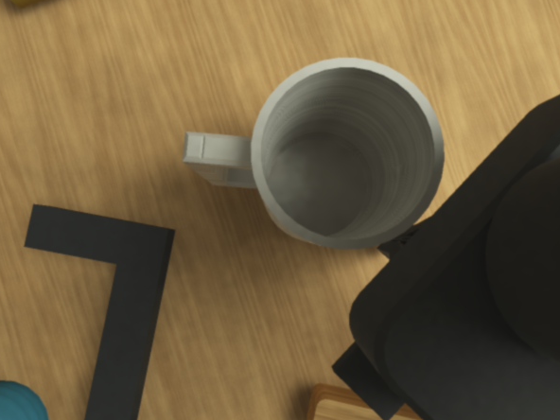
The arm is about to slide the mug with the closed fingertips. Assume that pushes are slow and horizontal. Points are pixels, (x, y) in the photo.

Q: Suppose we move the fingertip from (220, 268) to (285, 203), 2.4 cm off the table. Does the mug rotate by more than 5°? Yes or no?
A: No
